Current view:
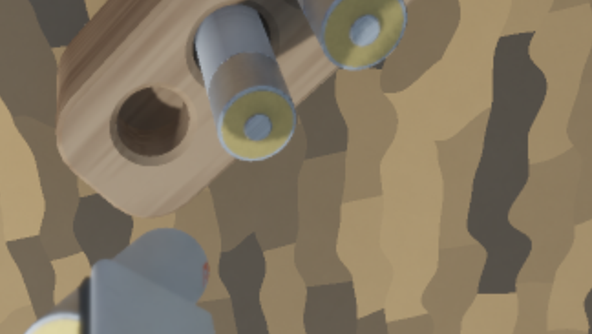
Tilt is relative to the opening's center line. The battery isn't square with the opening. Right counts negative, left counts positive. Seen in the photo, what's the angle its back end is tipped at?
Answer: 15°
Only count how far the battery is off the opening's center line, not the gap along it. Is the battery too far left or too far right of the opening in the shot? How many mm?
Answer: Left, 1 mm
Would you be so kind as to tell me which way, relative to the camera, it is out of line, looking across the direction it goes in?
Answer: Toward the camera
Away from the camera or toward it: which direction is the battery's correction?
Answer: Away from the camera.
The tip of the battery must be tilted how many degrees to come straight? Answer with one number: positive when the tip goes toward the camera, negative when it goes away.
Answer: +23°
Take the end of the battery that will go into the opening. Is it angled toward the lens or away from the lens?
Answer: Away from the lens
